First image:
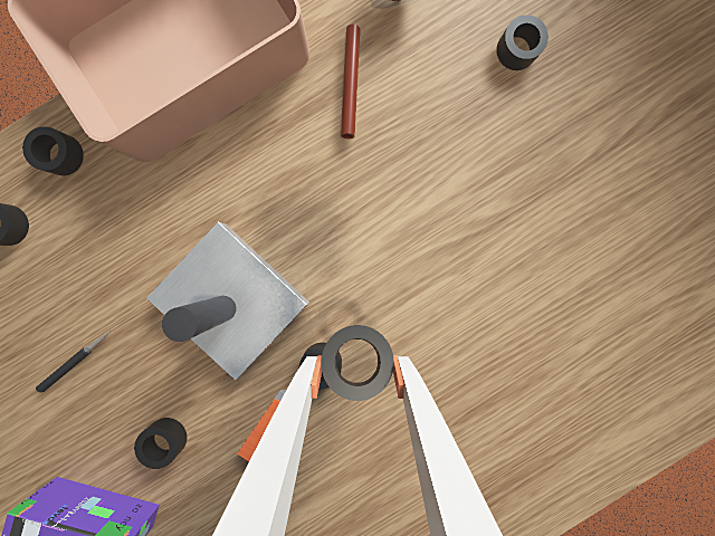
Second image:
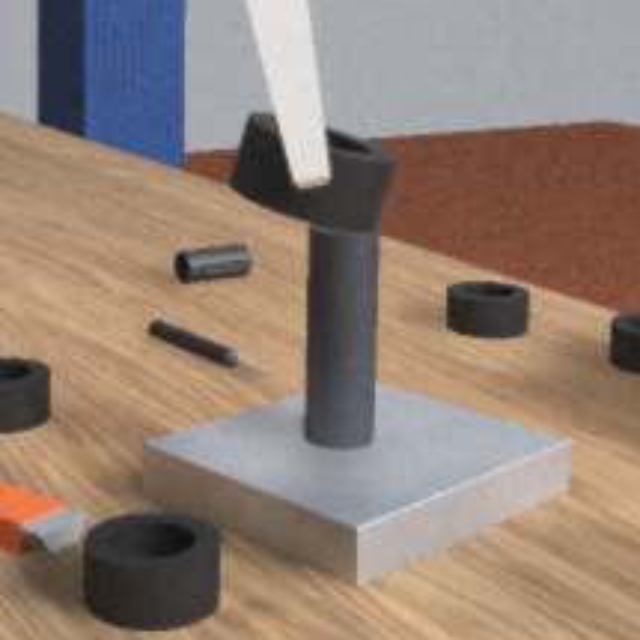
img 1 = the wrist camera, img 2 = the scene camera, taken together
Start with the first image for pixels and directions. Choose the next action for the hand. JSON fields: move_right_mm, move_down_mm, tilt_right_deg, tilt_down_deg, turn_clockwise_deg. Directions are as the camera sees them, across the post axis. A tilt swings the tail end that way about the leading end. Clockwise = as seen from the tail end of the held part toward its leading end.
{"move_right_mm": -104.2, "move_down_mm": -13.2, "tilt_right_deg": -1, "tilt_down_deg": 15, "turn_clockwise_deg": 0}
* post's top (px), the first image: [179, 324]
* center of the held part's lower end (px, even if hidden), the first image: [356, 360]
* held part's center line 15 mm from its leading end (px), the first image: [357, 361]
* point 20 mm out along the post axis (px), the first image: [158, 332]
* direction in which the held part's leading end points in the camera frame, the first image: [-0.02, 0.24, 0.97]
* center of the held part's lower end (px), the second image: [302, 205]
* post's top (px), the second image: [344, 227]
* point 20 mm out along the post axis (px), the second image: [345, 158]
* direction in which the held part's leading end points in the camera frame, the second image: [-0.28, 0.95, 0.16]
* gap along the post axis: 26 mm
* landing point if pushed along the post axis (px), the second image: [299, 324]
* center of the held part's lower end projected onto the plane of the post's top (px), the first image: [356, 346]
